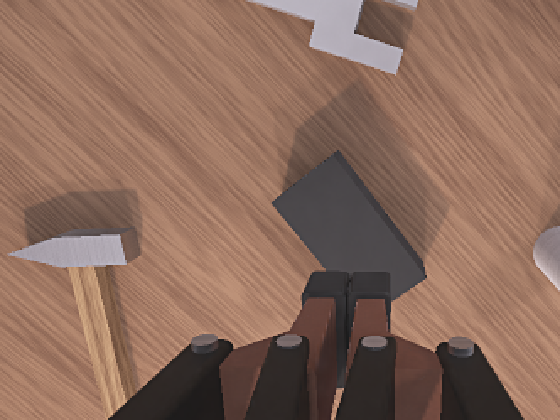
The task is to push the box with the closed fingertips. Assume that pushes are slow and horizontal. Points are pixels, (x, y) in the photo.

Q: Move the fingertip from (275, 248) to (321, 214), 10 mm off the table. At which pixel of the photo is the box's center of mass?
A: (352, 234)

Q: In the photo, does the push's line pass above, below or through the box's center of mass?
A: Above it

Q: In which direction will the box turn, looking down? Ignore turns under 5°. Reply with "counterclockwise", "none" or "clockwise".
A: clockwise
